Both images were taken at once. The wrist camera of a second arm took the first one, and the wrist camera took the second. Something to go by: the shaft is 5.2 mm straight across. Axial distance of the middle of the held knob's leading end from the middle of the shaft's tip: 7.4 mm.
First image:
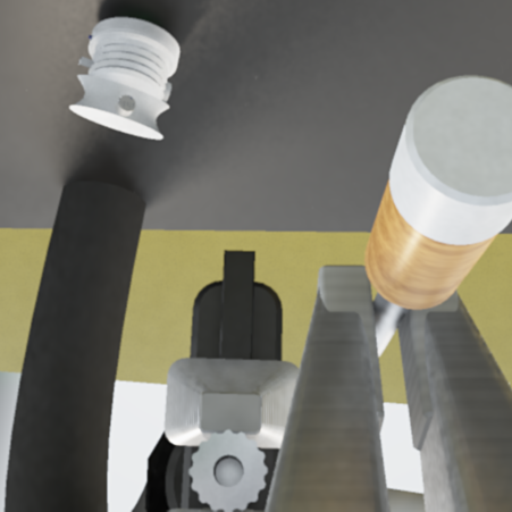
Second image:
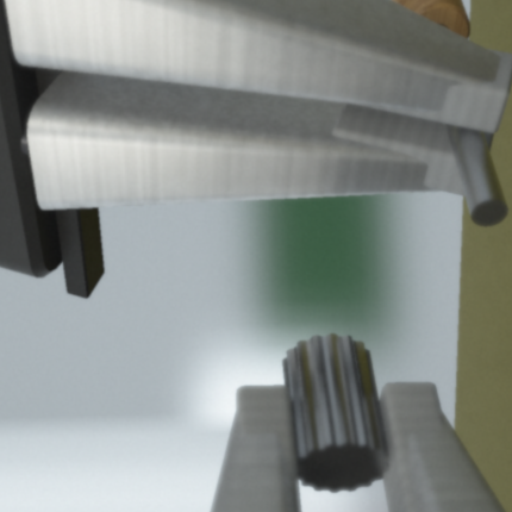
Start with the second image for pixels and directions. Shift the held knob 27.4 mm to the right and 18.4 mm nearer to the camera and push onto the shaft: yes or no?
No. Tilt the held knob's tail end 2.1° to the left and 2.7° nearer to the camera, pivoting on its leading end. Then make that move, and slide it straight on.
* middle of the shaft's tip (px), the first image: [369, 345]
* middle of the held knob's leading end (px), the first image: [228, 470]
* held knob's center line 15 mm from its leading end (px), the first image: [229, 472]
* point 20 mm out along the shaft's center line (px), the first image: [358, 366]
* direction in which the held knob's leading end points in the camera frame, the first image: [0.02, -0.36, -0.93]
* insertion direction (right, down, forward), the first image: [-0.01, -0.40, -0.91]
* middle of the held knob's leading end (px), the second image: [326, 361]
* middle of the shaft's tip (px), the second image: [489, 213]
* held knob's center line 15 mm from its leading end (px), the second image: [337, 442]
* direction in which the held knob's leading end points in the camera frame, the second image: [-0.01, -0.74, 0.67]
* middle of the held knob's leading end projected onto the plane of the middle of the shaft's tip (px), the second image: [323, 326]
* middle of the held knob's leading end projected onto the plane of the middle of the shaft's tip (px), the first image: [226, 467]

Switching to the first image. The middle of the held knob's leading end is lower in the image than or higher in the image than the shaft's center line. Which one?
lower

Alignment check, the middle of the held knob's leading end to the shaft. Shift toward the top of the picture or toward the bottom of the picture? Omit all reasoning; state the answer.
up

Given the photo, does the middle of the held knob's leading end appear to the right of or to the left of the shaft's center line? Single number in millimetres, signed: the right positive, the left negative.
-25.5

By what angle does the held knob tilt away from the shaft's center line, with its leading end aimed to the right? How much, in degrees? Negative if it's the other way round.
2.0

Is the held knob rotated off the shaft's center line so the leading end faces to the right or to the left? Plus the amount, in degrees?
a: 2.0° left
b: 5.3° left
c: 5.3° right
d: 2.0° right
d
